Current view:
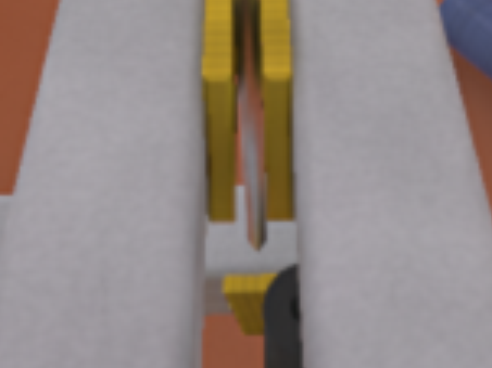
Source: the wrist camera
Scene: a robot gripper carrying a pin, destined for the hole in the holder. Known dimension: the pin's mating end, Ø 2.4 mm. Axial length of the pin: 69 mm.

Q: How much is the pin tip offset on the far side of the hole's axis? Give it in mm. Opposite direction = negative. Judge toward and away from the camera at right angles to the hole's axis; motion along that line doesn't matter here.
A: 0.1
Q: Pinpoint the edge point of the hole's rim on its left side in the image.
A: (292, 308)
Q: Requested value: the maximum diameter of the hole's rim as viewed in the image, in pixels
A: 36 px
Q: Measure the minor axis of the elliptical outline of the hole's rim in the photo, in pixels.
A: 34 px
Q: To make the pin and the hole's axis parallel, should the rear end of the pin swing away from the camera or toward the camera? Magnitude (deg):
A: Toward, 2°
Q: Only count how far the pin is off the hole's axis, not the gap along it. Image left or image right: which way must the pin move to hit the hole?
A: Image right
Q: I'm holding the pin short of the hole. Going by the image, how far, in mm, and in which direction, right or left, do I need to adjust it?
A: 6.1 mm, right
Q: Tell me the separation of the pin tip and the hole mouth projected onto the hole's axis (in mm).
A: 16.0 mm
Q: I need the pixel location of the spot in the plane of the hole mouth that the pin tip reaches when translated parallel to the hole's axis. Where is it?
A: (259, 306)
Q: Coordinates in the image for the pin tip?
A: (257, 250)
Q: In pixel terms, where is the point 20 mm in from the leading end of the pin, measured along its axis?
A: (253, 161)
